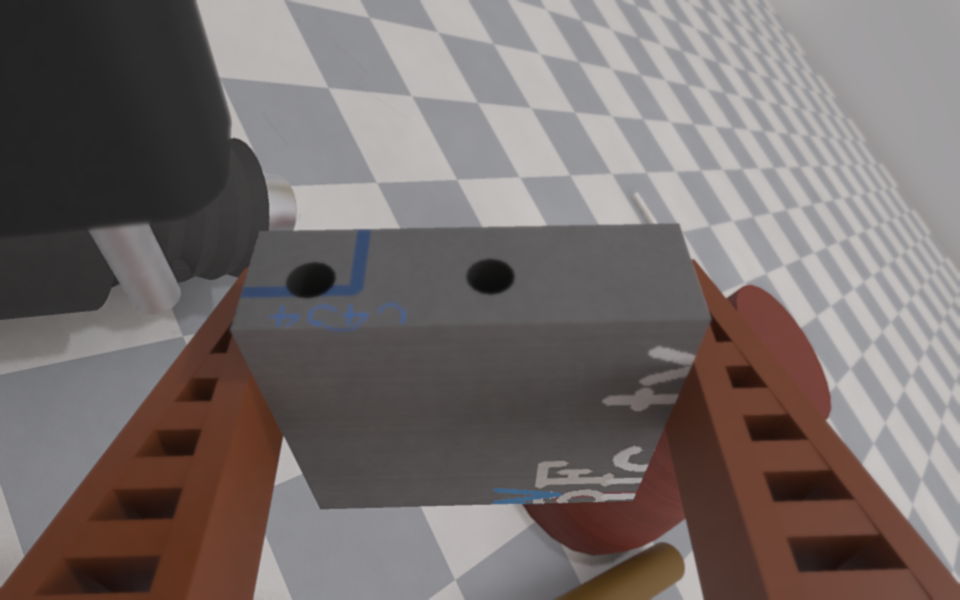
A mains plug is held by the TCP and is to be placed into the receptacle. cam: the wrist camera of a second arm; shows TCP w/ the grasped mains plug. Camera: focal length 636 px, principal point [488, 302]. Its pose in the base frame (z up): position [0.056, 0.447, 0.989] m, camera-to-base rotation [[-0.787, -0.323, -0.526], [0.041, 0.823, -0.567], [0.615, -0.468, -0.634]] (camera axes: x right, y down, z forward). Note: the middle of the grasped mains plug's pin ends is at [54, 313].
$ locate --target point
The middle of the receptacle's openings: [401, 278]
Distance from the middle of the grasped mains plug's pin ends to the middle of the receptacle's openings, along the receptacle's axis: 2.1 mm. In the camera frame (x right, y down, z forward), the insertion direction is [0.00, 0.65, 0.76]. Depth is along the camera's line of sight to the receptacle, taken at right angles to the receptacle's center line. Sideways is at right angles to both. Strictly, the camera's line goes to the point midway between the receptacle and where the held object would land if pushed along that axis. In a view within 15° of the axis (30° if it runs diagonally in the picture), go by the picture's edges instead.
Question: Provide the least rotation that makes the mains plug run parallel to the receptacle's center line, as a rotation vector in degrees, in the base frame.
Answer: [1, 3, 0]

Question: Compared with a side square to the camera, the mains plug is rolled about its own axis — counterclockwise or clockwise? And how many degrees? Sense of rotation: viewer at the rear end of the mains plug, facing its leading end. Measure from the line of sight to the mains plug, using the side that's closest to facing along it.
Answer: clockwise, 33 degrees

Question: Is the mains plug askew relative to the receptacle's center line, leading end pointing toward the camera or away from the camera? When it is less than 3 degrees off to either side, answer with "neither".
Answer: neither

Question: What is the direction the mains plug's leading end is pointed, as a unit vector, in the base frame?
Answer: [-0.57, 0.09, -0.82]

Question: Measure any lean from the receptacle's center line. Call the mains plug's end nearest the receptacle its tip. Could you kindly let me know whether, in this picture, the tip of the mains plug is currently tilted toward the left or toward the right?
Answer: The tip is tilted toward the left.

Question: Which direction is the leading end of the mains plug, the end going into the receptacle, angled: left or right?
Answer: left

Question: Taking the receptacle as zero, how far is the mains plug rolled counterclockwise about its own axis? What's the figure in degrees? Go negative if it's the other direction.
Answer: +11

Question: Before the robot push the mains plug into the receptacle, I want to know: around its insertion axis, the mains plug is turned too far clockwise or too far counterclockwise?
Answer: Too far counterclockwise
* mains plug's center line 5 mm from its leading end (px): [28, 279]
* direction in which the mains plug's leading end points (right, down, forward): [-0.05, 0.64, 0.77]
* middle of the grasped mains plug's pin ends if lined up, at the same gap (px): [399, 264]
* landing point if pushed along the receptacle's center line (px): [65, 327]
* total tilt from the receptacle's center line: 3 degrees
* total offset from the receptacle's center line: 33.4 mm
